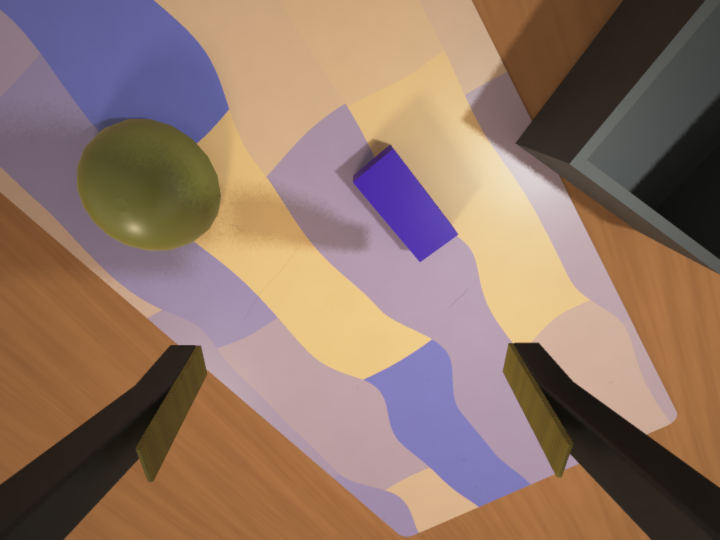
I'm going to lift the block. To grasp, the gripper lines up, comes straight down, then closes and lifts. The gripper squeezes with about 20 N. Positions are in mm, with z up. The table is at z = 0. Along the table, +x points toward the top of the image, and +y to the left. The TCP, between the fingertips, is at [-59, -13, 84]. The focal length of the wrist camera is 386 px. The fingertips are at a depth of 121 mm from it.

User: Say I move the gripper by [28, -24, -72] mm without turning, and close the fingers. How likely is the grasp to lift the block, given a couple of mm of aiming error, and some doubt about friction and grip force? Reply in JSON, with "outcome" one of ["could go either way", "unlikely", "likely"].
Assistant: {"outcome": "could go either way"}

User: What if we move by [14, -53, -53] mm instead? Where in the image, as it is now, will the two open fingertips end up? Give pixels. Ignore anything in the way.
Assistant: [368, 249] and [589, 248]

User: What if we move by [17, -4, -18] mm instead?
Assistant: [226, 284] and [506, 283]

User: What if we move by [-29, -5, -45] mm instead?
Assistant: [261, 346] and [470, 344]
